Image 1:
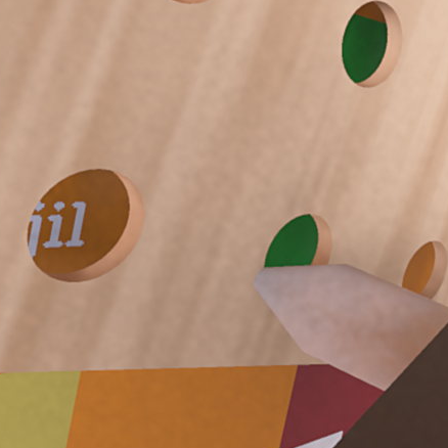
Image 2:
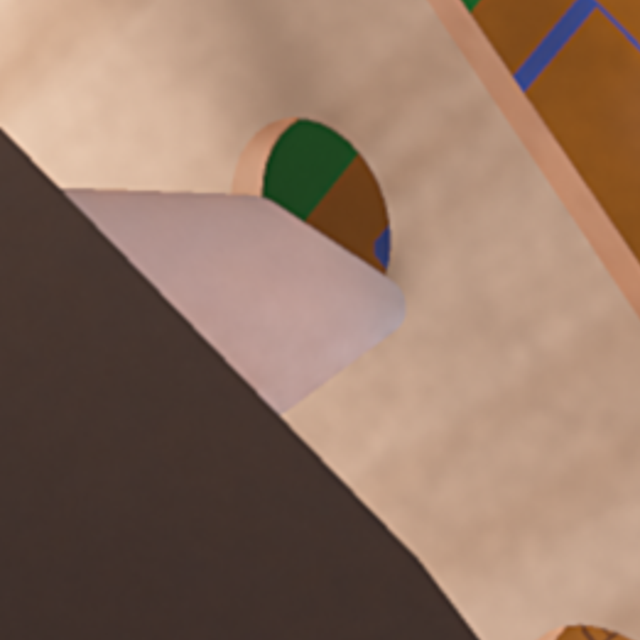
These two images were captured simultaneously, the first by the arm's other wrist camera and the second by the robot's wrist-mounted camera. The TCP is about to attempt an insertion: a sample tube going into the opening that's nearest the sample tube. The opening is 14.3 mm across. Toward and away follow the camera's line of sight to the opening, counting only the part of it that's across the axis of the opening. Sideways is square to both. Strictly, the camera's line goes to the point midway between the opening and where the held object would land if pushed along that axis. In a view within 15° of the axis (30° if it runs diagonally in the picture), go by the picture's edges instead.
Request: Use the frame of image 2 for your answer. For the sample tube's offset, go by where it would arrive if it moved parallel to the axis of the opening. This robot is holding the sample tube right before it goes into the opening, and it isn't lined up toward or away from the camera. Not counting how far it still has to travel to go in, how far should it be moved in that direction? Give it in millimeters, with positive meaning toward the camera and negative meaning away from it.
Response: -6 mm

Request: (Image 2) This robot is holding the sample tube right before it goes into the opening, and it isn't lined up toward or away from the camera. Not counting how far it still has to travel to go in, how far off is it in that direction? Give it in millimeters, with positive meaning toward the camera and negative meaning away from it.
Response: +6 mm

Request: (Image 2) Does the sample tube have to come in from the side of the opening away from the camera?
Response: No

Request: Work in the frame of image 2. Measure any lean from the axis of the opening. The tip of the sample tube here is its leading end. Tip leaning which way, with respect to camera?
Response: Toward the camera.

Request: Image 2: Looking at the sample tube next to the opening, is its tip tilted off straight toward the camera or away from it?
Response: Its tip is tilted off toward the camera.

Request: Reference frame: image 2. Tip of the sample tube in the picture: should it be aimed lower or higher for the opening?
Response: higher

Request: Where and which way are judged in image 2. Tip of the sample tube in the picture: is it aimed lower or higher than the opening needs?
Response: lower

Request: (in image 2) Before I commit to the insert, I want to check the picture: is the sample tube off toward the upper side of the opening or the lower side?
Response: It's off toward the lower side in the picture.

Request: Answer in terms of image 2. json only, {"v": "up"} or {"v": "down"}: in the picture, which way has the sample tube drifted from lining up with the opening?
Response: {"v": "down"}

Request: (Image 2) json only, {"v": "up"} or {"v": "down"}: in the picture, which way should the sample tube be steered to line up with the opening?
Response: {"v": "up"}
